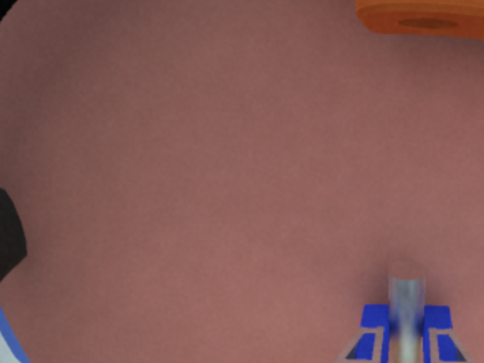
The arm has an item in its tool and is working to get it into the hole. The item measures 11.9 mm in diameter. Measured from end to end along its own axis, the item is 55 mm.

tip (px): (407, 269)
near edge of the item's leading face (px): (406, 280)
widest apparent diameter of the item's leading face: 38 px
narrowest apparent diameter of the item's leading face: 20 px
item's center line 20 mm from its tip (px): (406, 318)
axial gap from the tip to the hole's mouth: 67.7 mm
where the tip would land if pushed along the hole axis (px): (409, 32)
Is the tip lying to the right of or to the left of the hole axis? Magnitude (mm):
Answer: 4.0 mm left
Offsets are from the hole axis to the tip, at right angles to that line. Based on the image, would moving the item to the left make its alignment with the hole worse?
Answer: Yes
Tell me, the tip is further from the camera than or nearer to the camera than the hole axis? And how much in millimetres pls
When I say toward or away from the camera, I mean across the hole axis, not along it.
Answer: 9.0 mm further
